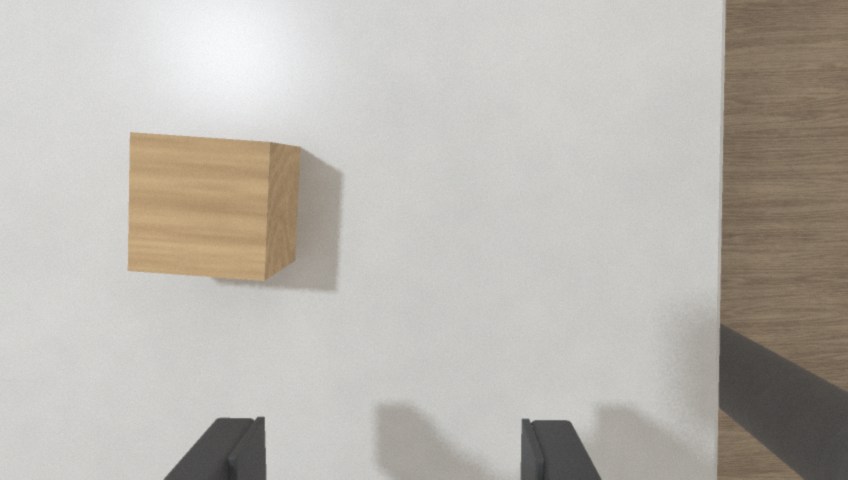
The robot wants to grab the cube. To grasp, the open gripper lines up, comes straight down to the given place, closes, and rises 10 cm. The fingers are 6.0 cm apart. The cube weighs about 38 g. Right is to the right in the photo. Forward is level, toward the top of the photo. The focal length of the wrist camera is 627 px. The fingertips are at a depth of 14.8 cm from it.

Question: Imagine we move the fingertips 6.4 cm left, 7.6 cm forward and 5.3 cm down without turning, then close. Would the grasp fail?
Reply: No.
